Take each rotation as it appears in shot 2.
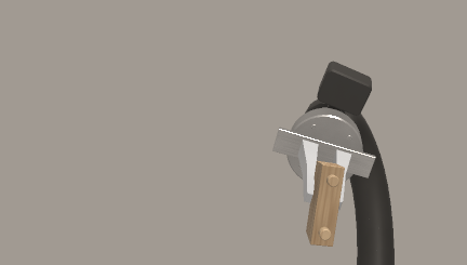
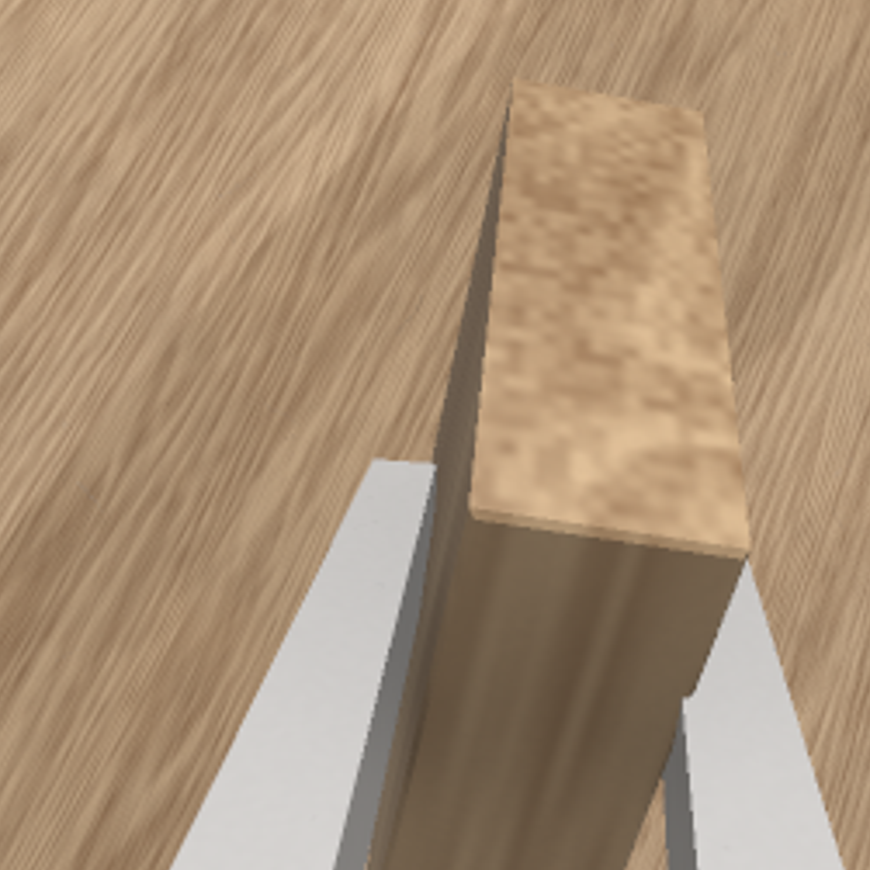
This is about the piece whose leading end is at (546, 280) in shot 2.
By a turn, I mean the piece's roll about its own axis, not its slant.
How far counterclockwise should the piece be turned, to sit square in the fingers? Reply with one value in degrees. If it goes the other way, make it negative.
8
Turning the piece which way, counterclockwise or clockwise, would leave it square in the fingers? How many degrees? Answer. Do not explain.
counterclockwise, 8°
